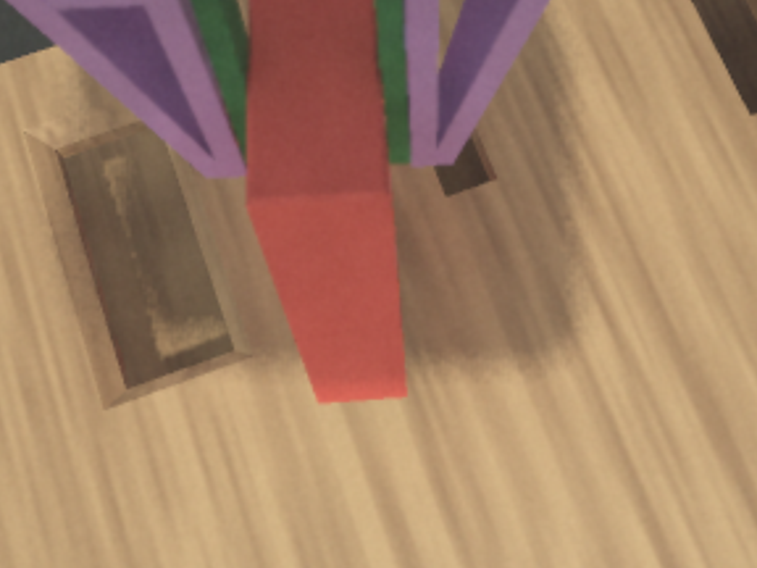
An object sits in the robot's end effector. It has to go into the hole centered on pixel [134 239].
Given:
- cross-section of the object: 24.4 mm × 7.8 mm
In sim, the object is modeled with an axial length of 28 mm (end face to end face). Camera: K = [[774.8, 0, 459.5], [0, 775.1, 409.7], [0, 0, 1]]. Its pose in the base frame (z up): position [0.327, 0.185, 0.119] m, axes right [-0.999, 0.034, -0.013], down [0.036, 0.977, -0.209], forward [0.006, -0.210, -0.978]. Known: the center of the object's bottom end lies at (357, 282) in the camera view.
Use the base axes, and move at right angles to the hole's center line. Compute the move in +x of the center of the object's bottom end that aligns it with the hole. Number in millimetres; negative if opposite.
22.4

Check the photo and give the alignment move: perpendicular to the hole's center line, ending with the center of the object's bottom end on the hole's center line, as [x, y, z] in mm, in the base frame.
[22.4, -6.4, 0.0]

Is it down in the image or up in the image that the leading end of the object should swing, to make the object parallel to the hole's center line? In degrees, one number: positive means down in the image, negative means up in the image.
-10

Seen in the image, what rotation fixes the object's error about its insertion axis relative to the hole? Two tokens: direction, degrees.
anticlockwise 15

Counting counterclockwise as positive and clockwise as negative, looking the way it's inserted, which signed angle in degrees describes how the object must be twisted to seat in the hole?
15°

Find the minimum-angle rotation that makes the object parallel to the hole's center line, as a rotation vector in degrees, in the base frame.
[-10, 3, 0]

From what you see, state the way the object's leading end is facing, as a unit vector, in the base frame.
[0.05, 0.18, -0.98]

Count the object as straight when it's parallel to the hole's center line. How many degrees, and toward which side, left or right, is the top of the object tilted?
2 degrees, right

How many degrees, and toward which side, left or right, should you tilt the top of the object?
2 degrees, left

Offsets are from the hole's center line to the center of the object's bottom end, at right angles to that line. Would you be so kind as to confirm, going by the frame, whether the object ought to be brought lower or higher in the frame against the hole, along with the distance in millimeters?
Higher, 5.6 mm

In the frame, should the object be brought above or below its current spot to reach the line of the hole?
Above

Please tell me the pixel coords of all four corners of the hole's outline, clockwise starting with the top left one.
(45, 139), (149, 104), (229, 345), (117, 385)

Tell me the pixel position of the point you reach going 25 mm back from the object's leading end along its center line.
(320, 75)

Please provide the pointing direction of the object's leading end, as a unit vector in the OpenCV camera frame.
[-0.03, 0.38, 0.92]

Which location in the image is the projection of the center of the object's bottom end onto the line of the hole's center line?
(123, 228)
